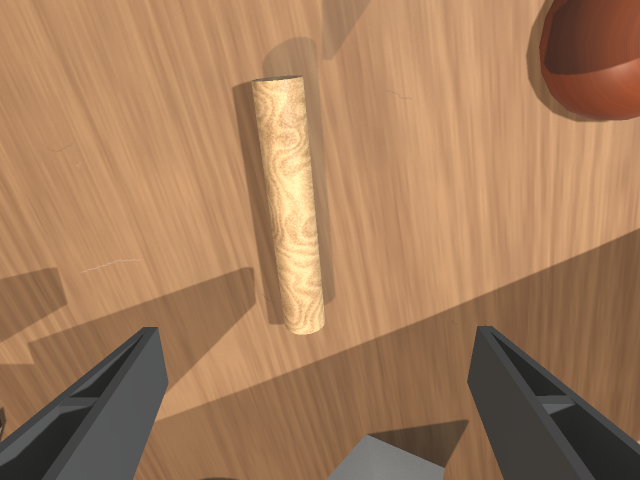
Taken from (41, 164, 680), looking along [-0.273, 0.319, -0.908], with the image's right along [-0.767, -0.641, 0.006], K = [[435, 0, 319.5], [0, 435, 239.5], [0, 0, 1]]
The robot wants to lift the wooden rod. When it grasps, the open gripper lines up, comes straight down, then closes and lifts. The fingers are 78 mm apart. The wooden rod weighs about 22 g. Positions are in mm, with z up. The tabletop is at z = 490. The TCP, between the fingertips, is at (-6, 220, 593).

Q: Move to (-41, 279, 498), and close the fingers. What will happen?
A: The fingers miss it, and close on air.

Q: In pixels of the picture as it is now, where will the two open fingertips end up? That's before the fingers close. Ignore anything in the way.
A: (221, 340) and (372, 339)

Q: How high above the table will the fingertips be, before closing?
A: 8 mm
